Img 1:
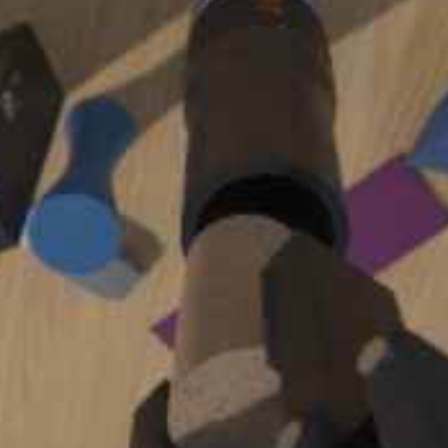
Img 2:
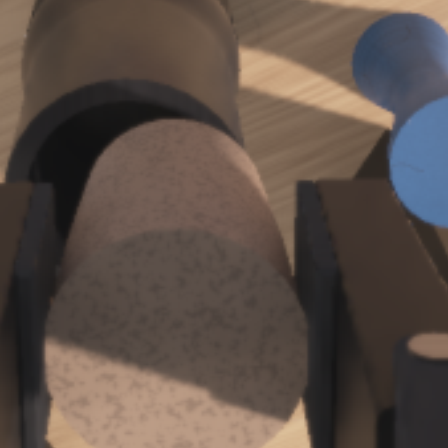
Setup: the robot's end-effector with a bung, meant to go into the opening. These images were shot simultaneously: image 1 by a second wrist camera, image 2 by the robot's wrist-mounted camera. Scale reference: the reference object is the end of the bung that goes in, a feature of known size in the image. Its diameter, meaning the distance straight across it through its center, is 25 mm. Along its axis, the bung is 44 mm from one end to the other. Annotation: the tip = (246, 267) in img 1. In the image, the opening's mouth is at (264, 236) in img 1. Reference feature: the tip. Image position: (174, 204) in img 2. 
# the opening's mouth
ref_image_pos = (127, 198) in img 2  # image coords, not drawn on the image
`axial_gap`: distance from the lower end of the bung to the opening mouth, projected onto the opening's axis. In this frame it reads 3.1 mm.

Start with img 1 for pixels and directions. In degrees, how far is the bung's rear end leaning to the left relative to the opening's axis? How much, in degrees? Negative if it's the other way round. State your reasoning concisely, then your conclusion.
Tip at (246, 267)
30 mm back along its center line: (251, 365)
If it were straight, that would be at (247, 365)
The difference has a component of 4.1 px to the right
At about 6.15 px/mm, that's 4.1 / 6.15 = 0.7 mm
Its rear end leans asin(0.7 / 30) = 1° that way, so its tip points to the left
=> -1
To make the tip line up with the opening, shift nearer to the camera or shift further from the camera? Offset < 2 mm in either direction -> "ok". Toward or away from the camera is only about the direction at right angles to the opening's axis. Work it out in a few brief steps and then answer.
Img 1: tip at (246, 267), opening at (264, 236)
Img 2: tip at (174, 204), opening at (127, 198)
Let g be the gap along the axis, d the offset away from img 1's camera, and s the offset to the right in img 1
s ≈ -3.5 mm
In img 1 it looks 5.6 mm out along the axis: 0.51 g + 0.86 d + 0.01 s = 5.6
In img 2 it looks 0.6 mm out along the axis: 0.35 g - 0.62 d - 0.7 s = 0.6
Solving: g = 3.1 mm, d = 4.7 mm
=> Nearer
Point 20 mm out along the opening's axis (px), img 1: (266, 296)
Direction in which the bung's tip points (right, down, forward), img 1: [0.00, -0.52, 0.85]
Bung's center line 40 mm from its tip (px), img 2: (175, 338)
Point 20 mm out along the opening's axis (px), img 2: (125, 259)
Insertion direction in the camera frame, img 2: [0.04, -0.30, 0.95]
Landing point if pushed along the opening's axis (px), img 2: (173, 195)
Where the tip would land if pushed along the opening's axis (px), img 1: (246, 258)
